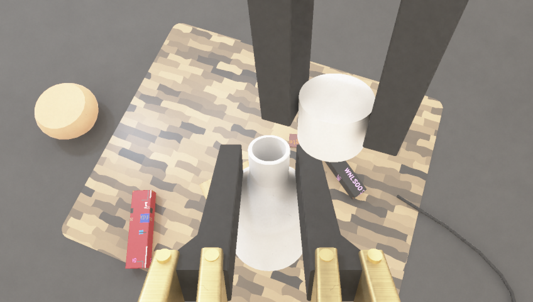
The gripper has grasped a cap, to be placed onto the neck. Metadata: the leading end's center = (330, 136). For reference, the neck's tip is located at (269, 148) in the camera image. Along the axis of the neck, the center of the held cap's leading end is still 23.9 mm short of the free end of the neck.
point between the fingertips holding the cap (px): (333, 117)
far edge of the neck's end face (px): (271, 134)
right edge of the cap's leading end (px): (364, 138)
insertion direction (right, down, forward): [0.00, 0.71, 0.71]
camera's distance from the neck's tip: 14.6 cm
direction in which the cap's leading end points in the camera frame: [0.04, 0.64, 0.77]
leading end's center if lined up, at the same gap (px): (269, 103)
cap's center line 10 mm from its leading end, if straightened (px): (334, 113)
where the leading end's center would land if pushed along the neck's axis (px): (322, 181)
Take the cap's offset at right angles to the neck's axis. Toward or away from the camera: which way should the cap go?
Away from the camera
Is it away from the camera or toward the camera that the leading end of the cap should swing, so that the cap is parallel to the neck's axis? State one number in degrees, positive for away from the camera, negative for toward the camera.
-5
